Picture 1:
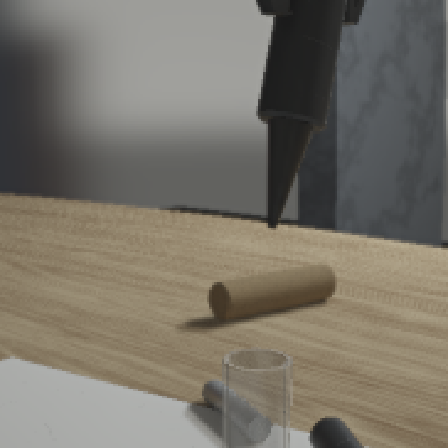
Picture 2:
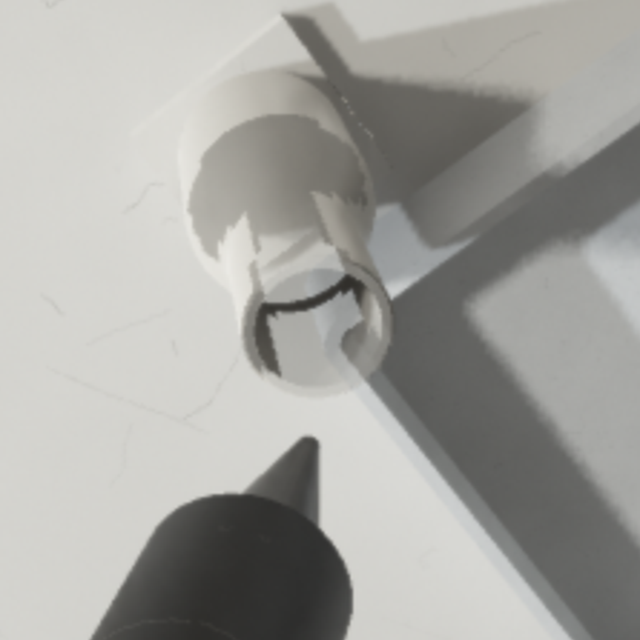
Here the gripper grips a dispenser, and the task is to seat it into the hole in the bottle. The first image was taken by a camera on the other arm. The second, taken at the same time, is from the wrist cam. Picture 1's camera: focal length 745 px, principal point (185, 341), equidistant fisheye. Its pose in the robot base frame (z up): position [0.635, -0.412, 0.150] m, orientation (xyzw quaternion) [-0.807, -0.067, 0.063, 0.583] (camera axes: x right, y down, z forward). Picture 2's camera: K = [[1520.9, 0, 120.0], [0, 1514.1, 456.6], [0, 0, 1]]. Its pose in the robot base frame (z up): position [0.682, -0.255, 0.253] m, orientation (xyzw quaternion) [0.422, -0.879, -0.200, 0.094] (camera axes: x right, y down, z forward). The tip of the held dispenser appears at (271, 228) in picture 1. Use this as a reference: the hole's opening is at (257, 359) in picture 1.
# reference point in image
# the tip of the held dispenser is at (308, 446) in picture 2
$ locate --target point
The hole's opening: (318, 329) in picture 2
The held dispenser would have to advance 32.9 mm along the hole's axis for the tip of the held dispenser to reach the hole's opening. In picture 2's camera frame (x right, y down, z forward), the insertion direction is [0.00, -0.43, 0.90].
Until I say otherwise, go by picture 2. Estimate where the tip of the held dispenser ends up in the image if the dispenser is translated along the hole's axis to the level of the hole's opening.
(278, 326)
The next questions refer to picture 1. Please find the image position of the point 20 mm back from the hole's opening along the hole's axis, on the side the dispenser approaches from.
(257, 282)
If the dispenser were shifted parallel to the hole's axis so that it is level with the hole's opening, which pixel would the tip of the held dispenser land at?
(270, 355)
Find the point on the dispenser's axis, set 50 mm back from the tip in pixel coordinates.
(305, 37)
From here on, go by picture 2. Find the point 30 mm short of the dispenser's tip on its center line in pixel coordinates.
(238, 604)
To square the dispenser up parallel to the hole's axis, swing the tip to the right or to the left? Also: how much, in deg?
left, 16.4°
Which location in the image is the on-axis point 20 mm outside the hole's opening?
(339, 396)
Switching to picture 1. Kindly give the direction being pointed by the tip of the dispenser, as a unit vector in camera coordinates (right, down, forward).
[-0.18, 0.98, 0.10]
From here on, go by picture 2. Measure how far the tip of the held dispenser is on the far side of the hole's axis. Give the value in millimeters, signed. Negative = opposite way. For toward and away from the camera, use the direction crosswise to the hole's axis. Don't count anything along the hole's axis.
-2
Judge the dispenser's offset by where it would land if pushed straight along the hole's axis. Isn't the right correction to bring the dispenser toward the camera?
No
